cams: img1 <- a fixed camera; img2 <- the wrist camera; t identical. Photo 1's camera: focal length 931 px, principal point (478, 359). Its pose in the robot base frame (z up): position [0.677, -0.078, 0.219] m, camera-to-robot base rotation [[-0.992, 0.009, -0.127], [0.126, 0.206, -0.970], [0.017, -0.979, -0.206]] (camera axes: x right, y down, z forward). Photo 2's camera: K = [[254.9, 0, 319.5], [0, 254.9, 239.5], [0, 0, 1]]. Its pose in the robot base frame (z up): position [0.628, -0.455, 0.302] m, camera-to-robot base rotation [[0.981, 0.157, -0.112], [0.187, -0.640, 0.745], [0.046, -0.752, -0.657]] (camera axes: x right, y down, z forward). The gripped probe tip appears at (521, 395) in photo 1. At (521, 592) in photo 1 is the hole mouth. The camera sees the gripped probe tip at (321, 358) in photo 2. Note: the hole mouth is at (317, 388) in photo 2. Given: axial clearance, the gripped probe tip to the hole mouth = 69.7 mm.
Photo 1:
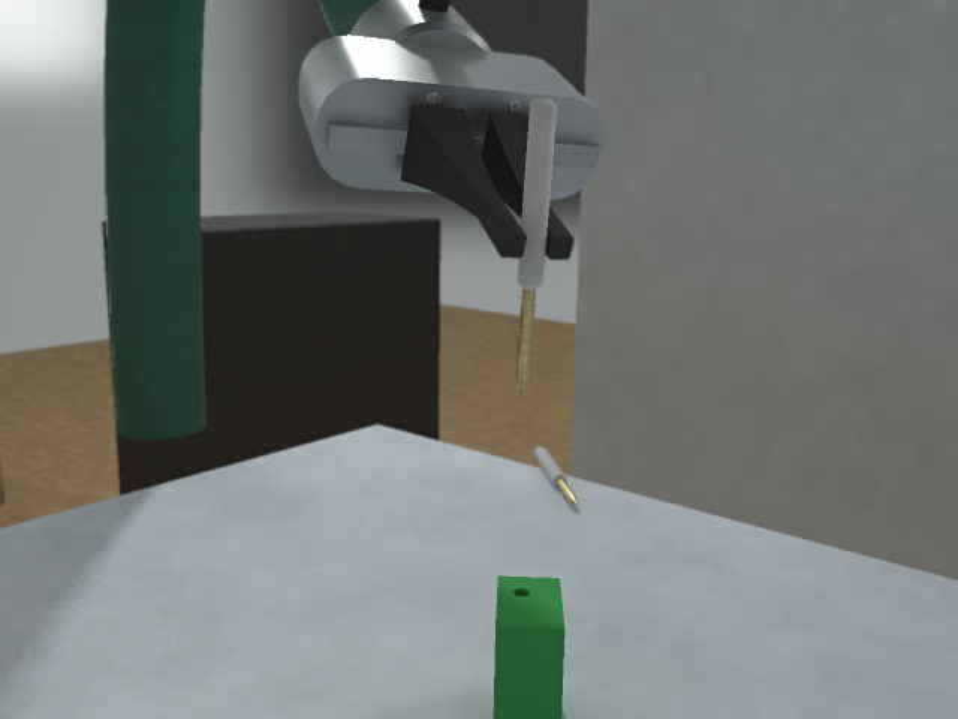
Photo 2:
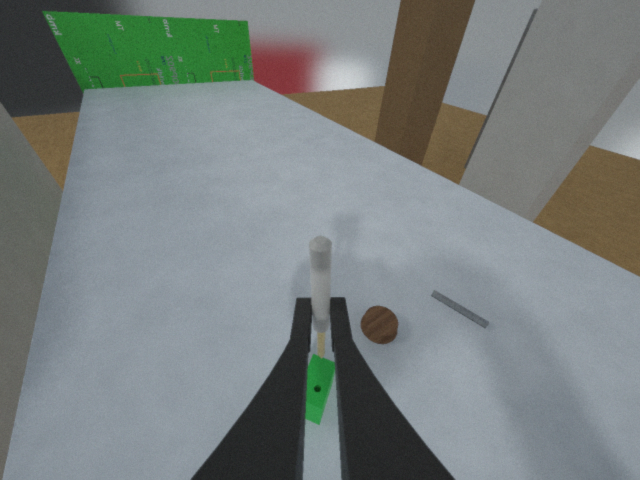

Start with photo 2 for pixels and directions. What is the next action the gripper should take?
Tilt the gripped probe's top 3 deg right, pivoting on its tip. Move the gripped probe 6.4 mm farther from the camera. Then slide it straight in.
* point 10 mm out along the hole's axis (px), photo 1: (522, 565)
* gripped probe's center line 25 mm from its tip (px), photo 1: (526, 323)
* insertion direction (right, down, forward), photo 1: [-0.02, 0.98, 0.21]
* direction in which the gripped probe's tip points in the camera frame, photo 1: [-0.07, 0.98, 0.19]
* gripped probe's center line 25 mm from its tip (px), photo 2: (321, 338)
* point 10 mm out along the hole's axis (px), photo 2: (318, 383)
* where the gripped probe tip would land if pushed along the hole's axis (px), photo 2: (317, 396)
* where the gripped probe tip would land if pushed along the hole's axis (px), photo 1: (516, 584)
